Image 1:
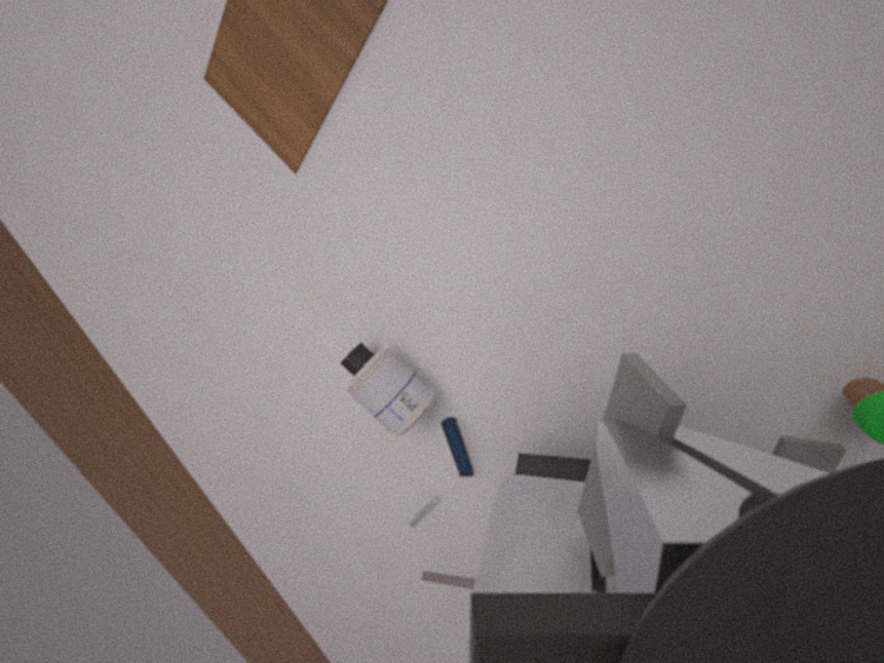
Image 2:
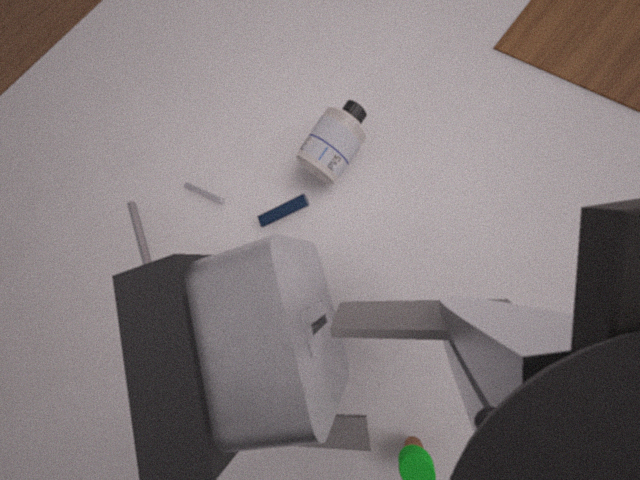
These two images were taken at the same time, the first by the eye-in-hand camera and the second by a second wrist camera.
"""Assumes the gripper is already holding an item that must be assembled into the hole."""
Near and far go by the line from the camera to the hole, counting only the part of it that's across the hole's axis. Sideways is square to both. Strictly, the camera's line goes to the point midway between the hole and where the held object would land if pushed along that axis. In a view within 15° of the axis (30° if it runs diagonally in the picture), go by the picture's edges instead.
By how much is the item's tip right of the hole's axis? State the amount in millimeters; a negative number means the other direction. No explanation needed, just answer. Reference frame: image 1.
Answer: -0.9
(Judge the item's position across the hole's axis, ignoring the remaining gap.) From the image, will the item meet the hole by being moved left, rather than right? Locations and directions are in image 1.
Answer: No
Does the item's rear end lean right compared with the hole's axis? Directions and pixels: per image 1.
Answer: Yes
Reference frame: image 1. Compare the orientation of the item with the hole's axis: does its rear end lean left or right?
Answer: Right
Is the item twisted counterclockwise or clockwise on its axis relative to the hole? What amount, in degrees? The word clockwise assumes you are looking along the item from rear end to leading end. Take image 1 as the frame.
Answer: 19 deg counterclockwise
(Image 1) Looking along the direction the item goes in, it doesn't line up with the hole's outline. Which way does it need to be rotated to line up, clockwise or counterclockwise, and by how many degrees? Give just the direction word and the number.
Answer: clockwise 19
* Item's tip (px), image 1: [594, 541]
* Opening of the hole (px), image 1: [597, 557]
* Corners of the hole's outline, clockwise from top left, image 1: [589, 526], [602, 529], [607, 593], [592, 590]
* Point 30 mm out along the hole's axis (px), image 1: [595, 494]
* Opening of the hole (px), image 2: [320, 323]
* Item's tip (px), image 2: [335, 317]
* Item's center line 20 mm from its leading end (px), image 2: [383, 318]
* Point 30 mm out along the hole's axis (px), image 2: [387, 308]
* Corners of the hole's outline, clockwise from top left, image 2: [310, 325], [325, 313], [327, 322], [313, 336]
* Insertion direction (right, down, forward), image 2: [-0.93, 0.29, 0.24]
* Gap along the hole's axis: 7.6 mm
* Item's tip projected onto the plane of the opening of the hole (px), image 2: [319, 321]
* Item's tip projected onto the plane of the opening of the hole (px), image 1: [594, 556]
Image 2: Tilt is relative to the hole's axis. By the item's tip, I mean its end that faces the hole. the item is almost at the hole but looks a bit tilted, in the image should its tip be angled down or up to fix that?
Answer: its tip should be angled down.
